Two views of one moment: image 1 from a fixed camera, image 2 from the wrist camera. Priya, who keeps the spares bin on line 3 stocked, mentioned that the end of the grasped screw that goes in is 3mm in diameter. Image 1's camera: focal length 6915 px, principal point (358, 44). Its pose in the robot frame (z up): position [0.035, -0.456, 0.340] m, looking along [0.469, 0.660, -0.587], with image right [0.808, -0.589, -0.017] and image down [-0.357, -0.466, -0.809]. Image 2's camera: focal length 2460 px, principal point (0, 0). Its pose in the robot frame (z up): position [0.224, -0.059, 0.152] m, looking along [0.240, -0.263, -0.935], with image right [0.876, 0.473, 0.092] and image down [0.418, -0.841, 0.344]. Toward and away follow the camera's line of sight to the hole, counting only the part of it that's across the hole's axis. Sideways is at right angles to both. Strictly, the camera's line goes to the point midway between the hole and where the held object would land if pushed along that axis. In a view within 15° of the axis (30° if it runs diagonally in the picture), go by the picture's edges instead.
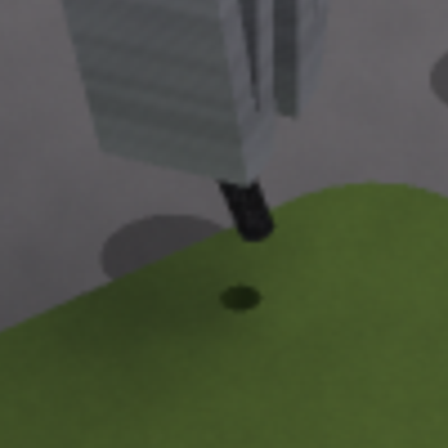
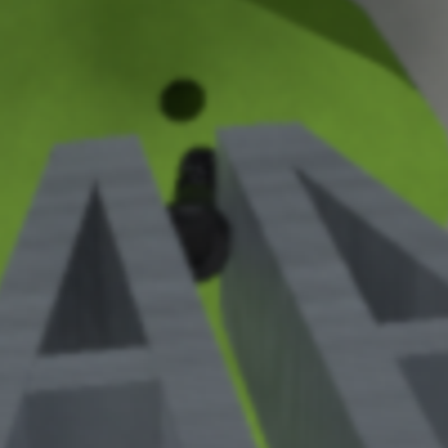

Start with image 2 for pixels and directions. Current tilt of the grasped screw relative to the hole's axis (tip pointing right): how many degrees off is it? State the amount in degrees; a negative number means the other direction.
7
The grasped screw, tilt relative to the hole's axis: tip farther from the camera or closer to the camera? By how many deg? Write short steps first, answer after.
Tip at (201, 166)
10 mm back along its center line: (195, 206)
If it were straight, that would be at (230, 235)
The difference has a component of 36.9 px closer to the camera
At about 15.06 px/mm, that's 36.9 / 15.06 = 2.5 mm
Its tail end leans asin(2.5 / 10) = 14° that way, so its tip points farther from the camera
=> Farther, 14°
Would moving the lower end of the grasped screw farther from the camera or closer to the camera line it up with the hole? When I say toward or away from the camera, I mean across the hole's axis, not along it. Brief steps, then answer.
Image 2: tip at (201, 166), hole at (182, 100)
Image 1: tip at (257, 230), hole at (240, 298)
Let g be the gap along the axis, d the offset away from image 2's camera, and s the offset to the right in image 2
s ≈ -0.5 mm
In image 2 it looks 4.3 mm out along the axis: 0.41 g + 0.91 d = 4.3
In image 1 it looks 5.2 mm out along the axis: 0.79 g - 0.06 d + 0.61 s = 5.2
Solving: g = 7.1 mm, d = 1.5 mm
=> Closer
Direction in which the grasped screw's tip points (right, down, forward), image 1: [0.27, 0.71, 0.65]
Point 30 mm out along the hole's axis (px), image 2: (271, 311)
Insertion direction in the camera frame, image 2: [-0.09, -0.34, 0.93]
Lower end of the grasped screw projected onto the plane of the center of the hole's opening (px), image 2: (183, 122)
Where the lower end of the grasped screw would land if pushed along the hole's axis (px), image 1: (259, 302)
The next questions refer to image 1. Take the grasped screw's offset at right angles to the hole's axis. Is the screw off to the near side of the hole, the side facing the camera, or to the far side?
near
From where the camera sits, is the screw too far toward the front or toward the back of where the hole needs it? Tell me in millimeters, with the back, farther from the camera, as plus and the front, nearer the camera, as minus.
-0.6 mm
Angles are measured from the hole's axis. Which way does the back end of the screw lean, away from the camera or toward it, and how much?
Toward the camera, 6 degrees.
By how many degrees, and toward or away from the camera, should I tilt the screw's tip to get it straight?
6 degrees, toward the camera.
